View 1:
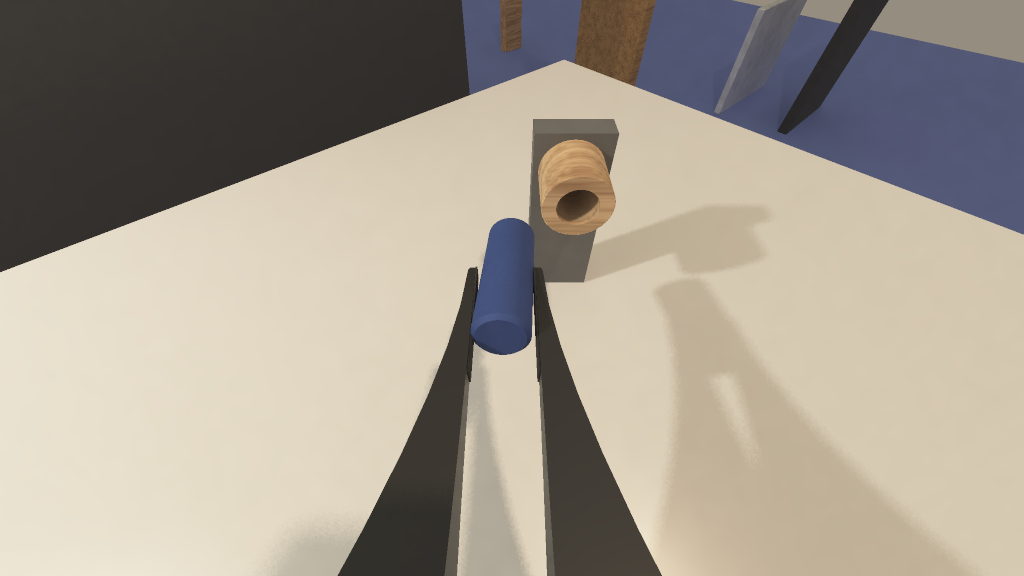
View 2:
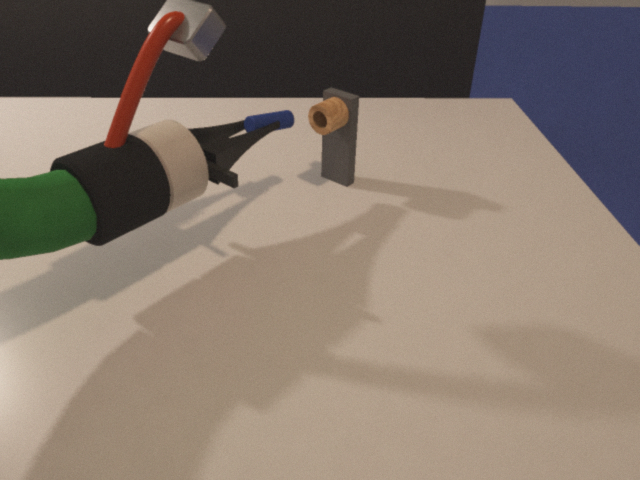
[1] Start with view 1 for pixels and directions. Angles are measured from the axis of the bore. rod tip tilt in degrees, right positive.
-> 2
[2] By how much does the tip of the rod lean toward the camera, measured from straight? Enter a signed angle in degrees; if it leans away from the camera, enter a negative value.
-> -10°
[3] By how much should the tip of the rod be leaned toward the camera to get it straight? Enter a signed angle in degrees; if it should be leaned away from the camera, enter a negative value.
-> 10°
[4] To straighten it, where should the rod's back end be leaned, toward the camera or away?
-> It should be leaned away from the camera.
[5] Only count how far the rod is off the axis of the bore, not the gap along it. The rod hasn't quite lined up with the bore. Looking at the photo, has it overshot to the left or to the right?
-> It has overshot to the left.
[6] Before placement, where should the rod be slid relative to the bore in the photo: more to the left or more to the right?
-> It should be slid more to the right.
